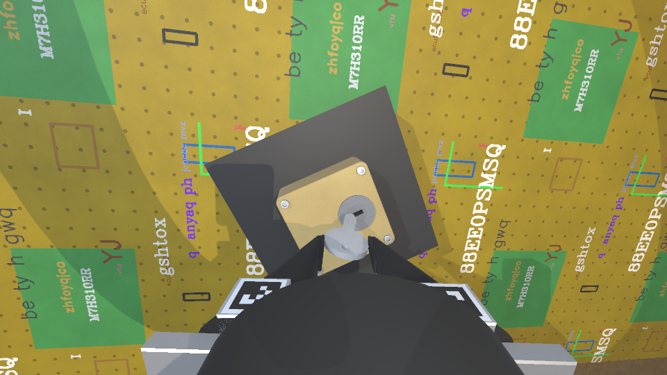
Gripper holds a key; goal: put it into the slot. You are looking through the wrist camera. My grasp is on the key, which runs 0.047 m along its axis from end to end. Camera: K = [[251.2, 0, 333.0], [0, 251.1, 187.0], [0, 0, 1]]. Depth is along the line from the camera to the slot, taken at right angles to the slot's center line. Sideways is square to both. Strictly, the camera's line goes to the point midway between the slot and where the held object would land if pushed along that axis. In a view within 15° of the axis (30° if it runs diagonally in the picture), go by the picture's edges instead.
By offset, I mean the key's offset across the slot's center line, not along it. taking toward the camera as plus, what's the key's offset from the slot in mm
+2.5 mm

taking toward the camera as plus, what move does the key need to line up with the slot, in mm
-2.5 mm

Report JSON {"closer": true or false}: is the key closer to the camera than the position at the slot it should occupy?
{"closer": true}

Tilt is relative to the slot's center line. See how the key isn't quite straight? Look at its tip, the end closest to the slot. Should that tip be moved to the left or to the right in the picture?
Left

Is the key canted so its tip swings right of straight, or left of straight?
Right

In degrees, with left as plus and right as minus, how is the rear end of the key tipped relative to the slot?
+17°

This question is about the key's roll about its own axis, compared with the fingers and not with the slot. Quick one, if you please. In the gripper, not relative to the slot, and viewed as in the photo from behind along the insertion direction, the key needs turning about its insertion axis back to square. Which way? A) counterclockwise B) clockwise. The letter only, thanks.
A

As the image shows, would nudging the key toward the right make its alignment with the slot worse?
No

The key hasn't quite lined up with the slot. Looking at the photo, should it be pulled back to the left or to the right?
It should be pulled back to the right.

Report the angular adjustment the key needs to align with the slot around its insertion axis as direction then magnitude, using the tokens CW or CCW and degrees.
CCW 34

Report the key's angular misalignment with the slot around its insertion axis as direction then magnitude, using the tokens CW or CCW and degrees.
CW 34

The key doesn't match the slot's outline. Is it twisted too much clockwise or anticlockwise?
clockwise
